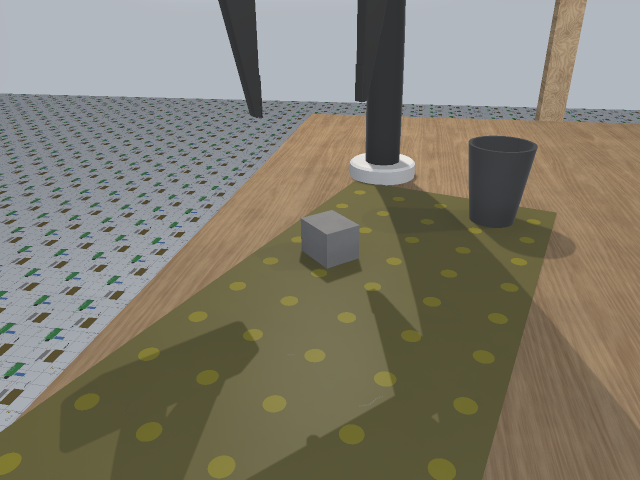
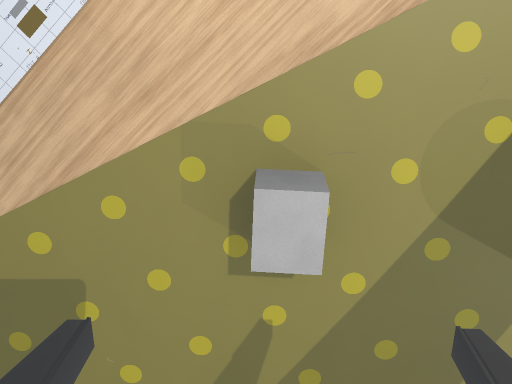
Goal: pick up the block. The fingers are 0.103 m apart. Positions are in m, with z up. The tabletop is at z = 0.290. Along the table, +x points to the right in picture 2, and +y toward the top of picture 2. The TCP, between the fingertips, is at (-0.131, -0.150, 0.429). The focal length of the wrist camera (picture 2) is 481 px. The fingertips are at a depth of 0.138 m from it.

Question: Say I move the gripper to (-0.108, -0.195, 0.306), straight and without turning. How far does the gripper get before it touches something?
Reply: All the way
